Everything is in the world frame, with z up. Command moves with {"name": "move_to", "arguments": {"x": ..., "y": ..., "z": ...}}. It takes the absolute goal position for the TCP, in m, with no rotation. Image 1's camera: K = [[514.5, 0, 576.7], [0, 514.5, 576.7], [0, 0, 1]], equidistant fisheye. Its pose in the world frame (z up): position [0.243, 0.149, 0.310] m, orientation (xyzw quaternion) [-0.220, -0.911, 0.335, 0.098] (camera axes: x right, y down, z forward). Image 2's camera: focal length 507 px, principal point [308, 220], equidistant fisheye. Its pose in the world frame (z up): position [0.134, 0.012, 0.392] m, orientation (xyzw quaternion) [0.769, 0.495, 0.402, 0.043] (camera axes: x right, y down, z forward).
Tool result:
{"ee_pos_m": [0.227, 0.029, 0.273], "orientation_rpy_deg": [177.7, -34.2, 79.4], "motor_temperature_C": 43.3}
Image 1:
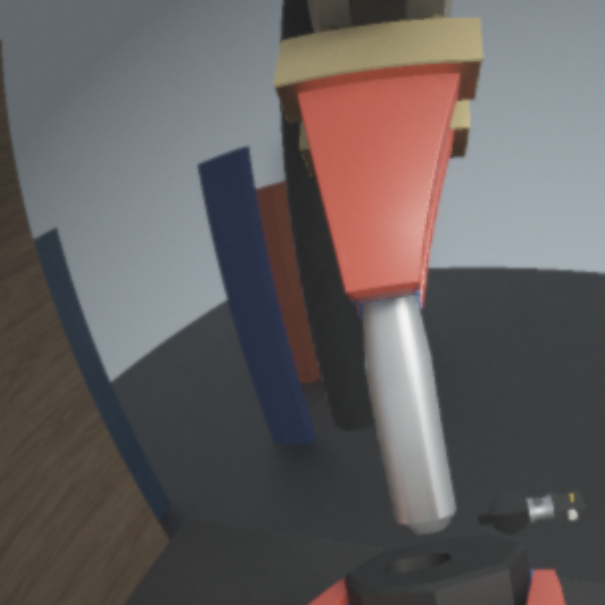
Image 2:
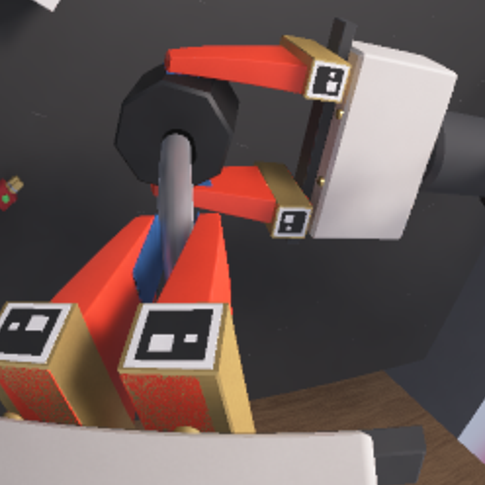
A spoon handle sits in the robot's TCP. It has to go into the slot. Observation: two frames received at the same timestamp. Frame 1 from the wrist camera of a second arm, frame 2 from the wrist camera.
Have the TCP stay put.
{"name": "move_to", "arguments": {"x": 0.227, "y": 0.029, "z": 0.273}}
